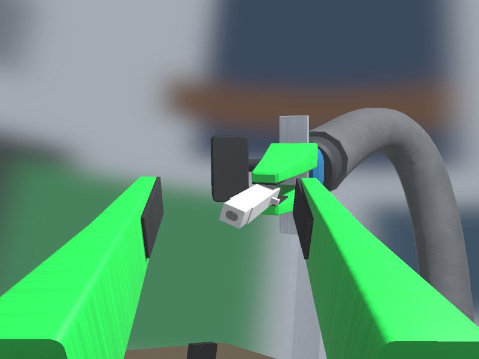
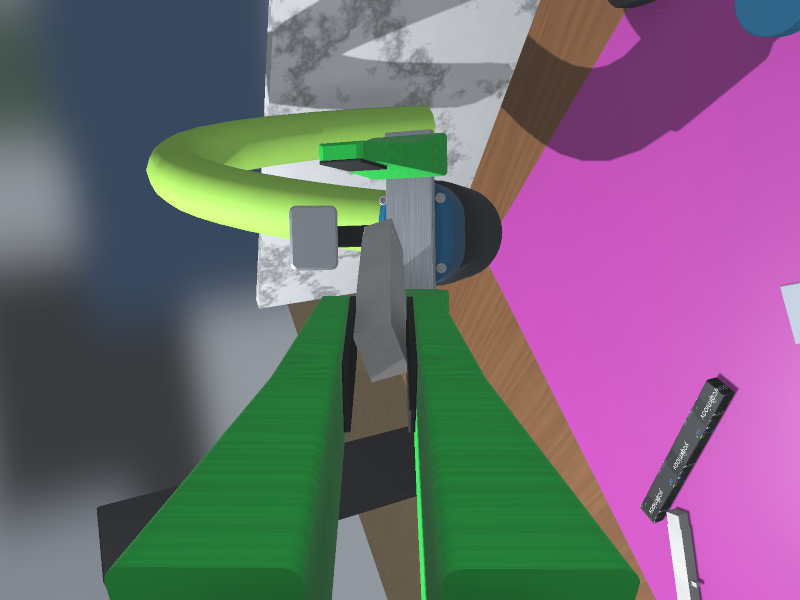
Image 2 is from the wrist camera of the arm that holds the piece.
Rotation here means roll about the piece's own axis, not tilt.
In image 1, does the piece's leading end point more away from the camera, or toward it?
Toward
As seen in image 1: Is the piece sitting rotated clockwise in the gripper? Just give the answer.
Yes
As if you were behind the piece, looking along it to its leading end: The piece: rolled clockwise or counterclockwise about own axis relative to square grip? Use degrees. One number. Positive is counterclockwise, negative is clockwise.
19
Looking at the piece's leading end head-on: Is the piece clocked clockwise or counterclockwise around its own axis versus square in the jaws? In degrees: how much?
Clockwise, 19°
